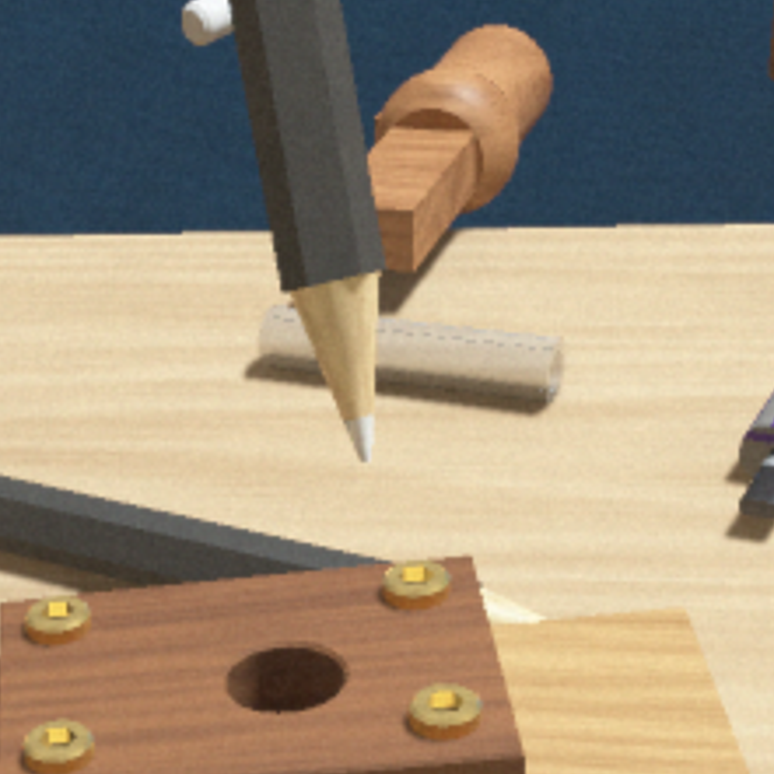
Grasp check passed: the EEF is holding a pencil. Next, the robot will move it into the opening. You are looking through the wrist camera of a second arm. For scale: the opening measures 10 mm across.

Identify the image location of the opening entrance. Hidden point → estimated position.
(284, 676)
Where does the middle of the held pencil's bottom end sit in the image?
(366, 462)
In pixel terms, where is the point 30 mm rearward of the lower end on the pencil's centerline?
(303, 112)
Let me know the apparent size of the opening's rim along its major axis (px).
119 px
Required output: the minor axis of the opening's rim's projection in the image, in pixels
67 px
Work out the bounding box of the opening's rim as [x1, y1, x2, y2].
[225, 643, 344, 710]
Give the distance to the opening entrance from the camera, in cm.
19.5 cm
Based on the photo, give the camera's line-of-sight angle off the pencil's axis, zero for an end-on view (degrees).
86°
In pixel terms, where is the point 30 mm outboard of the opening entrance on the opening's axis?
(266, 345)
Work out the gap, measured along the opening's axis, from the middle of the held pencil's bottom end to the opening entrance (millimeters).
7.0 mm
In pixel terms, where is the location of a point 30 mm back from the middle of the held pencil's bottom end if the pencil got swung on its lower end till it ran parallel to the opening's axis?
(358, 129)
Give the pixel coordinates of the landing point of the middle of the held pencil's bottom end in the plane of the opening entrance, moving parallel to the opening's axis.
(367, 530)
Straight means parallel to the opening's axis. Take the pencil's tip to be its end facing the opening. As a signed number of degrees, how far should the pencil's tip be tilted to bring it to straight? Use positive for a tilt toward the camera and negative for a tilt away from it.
-26°
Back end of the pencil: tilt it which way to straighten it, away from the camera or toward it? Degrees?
Toward the camera, 26°
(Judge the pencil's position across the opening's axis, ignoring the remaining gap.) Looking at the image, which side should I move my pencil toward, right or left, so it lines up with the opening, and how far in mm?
Left, 7.6 mm
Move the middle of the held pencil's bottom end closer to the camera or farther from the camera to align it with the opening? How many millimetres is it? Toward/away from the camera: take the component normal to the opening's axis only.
Closer, 22.5 mm
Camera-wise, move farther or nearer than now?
Nearer
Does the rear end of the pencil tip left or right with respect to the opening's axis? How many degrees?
Left, 8°
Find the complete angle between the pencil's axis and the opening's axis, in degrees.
27°
